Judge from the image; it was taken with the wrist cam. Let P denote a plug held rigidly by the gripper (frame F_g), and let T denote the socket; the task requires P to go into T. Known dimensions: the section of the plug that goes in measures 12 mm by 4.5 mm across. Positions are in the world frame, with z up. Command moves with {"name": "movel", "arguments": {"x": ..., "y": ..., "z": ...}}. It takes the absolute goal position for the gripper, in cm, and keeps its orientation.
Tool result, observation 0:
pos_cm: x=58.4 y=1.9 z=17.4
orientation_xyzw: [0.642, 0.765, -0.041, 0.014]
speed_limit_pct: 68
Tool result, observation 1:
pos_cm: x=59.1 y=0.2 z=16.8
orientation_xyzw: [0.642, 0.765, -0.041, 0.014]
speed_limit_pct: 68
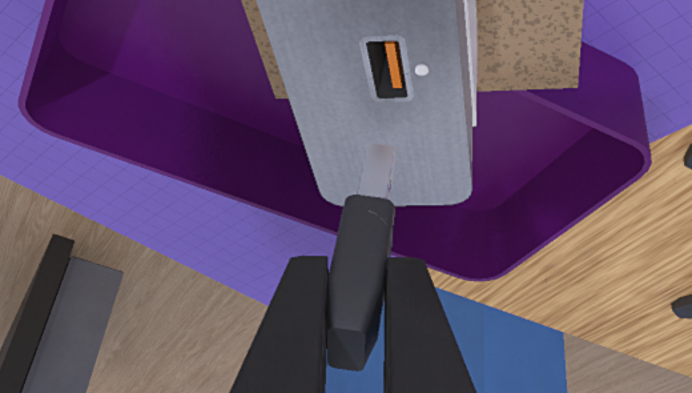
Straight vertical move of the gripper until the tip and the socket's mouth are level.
{"name": "movel", "arguments": {"x": 59.1, "y": 0.2, "z": 16.0}}

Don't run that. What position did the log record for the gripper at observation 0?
x=58.4 y=1.9 z=17.4
